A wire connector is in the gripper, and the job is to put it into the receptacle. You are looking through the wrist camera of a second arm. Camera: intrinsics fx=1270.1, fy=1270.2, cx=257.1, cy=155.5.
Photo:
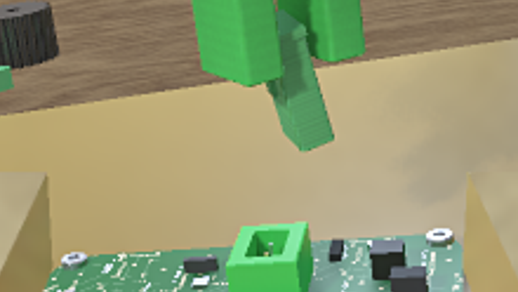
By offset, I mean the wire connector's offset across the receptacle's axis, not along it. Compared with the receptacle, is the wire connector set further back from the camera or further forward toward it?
Further back

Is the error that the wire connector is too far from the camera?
Yes

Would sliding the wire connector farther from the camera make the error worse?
Yes

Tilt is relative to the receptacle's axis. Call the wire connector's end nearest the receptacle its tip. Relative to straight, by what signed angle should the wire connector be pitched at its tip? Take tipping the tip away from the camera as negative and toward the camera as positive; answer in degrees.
+6°

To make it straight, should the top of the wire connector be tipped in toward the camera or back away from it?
It should be tipped 6 degrees back away from the camera.

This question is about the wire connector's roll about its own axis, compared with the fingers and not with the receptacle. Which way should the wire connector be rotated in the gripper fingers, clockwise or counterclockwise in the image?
Counterclockwise

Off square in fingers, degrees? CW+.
+14°

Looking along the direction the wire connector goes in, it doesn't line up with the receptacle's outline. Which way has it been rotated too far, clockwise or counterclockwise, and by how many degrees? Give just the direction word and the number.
counterclockwise 25

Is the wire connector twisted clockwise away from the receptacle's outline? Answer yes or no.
No

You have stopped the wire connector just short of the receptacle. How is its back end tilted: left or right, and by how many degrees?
Left, 9°

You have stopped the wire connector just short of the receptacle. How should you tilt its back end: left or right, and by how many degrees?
Right, 9°

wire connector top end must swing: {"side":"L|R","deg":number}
{"side":"R","deg":9}

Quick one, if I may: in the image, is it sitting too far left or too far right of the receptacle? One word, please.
right
